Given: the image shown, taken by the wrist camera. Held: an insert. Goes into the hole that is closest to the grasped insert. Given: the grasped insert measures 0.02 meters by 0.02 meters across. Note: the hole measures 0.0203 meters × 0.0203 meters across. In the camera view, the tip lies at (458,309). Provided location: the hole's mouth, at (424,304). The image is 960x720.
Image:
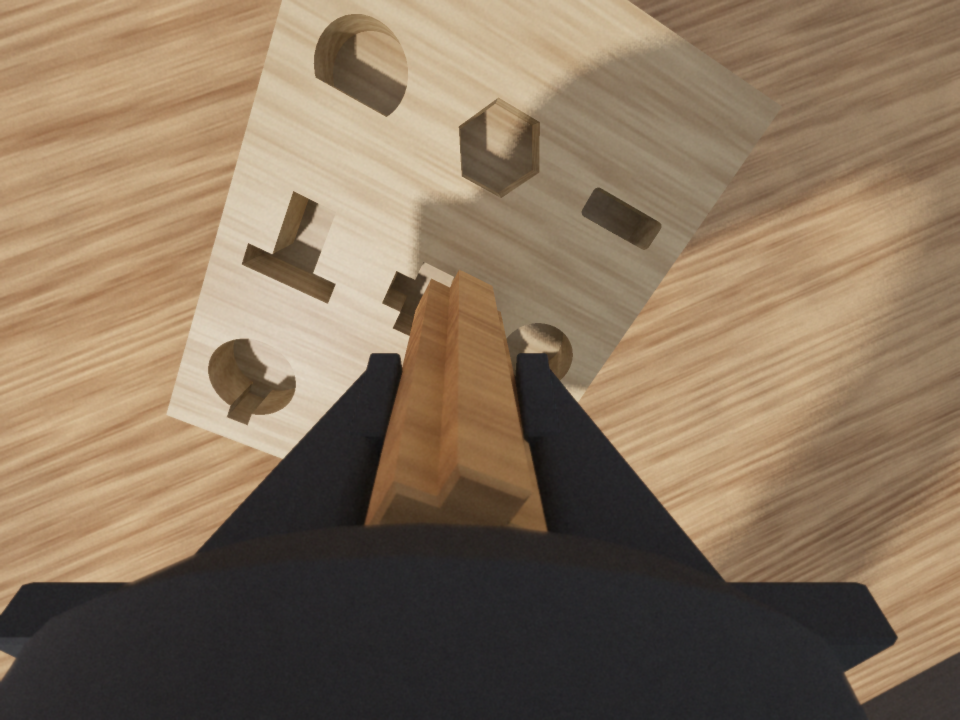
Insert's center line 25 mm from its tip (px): (457,352)
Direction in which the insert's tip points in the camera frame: [-0.04, -0.45, 0.89]
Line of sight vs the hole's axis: 19°
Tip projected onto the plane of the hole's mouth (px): (458,307)
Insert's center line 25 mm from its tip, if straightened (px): (455,347)

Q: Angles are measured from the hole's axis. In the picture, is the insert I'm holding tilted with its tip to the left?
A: Yes

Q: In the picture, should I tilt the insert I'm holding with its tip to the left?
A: No

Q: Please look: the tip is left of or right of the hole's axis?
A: Right

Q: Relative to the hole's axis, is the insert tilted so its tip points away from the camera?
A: No

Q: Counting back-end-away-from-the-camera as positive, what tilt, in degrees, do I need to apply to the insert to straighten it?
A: -3 degrees

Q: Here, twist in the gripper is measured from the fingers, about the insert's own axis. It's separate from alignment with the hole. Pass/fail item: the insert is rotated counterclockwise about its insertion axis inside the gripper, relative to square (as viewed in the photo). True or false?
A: False

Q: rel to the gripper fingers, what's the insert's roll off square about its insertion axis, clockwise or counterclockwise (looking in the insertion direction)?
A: clockwise
